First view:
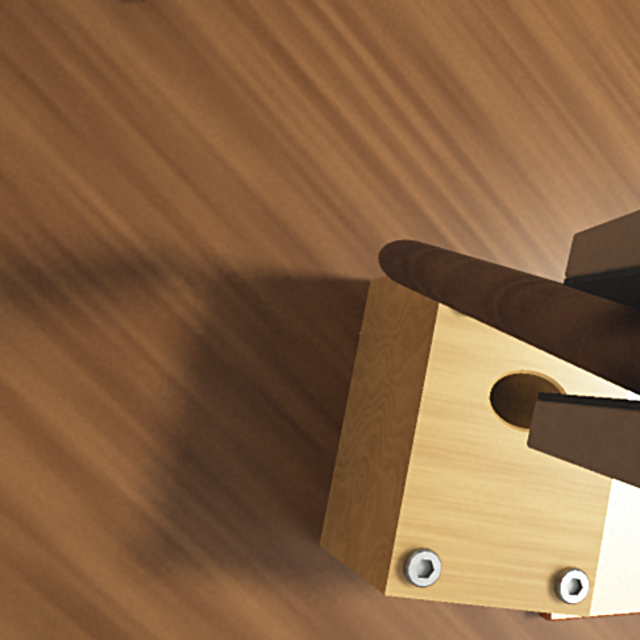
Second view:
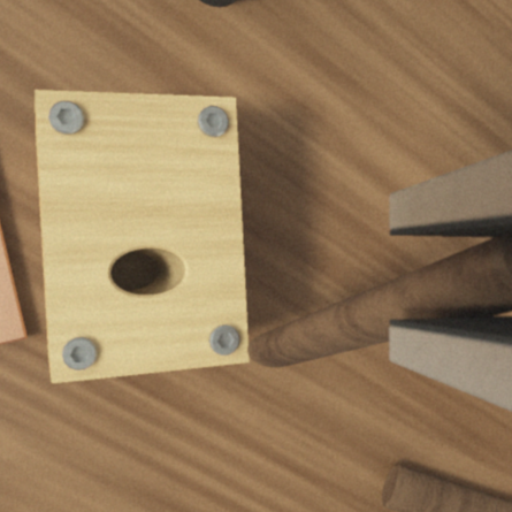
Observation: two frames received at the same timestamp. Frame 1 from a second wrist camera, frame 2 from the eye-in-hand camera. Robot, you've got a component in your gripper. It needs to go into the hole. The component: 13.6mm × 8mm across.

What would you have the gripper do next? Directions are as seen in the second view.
Tilt the component's rear end 12 degrees toward the bottom of the picture, pivoting on its leading end. Turn it 3 degrees anticlockwise, as seen from its rear end. Move the component 27.5 mm to the left and 17.3 mm toward the top of the picture. Then slide it straight in.
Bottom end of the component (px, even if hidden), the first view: (414, 264)
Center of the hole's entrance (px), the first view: (529, 401)
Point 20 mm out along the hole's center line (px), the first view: (587, 407)
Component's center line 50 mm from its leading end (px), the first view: (537, 311)
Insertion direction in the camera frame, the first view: [-0.38, 0.00, 0.93]
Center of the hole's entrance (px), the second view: (149, 271)
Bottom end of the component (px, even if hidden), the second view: (275, 349)
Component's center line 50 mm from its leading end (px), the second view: (374, 317)
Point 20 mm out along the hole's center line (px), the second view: (165, 272)
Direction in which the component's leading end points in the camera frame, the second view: [-0.36, 0.21, 0.91]
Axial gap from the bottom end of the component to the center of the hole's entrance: 0.8 mm
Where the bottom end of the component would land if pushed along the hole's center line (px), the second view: (274, 349)
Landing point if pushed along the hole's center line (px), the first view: (412, 265)

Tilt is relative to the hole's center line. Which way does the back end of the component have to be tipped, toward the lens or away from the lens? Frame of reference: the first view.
Away from the lens

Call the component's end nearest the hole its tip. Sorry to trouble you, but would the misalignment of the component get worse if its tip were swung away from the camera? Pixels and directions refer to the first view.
Yes
